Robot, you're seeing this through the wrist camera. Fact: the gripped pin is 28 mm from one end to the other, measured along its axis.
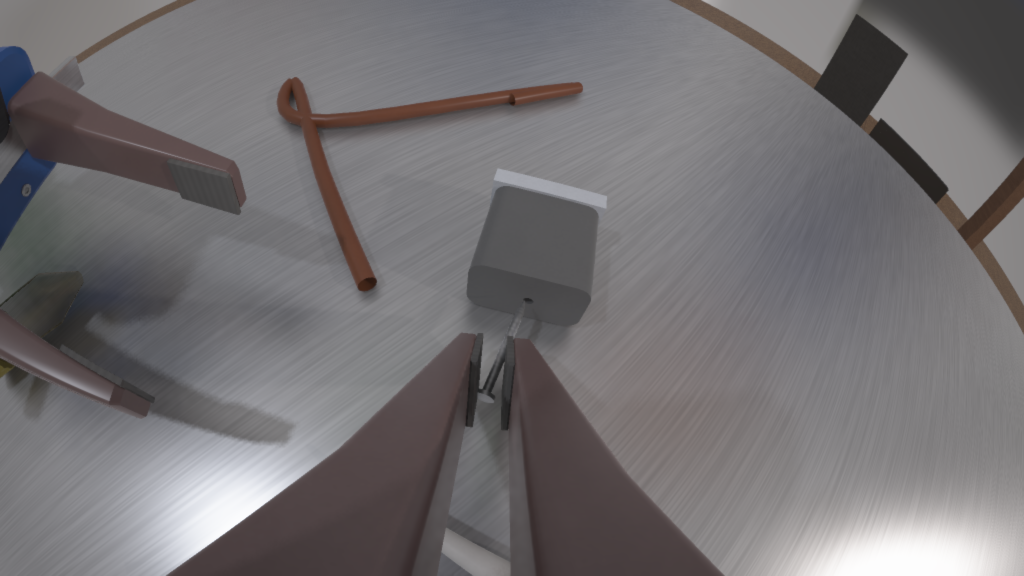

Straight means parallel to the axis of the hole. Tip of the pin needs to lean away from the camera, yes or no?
No

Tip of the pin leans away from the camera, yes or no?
Yes

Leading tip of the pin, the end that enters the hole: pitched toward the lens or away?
Away

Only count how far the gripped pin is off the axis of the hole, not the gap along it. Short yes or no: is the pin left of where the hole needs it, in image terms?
Yes

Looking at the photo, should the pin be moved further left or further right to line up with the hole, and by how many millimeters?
Further right, 0.8 mm

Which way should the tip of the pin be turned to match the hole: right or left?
Left

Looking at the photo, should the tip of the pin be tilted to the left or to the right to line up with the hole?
To the left.

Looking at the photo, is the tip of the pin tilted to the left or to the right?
To the right.

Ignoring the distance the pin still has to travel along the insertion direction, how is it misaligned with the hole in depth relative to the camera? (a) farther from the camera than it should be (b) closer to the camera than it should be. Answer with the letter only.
b

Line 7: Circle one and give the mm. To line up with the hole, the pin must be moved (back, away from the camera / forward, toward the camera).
Back, away from the camera, 2.1 mm
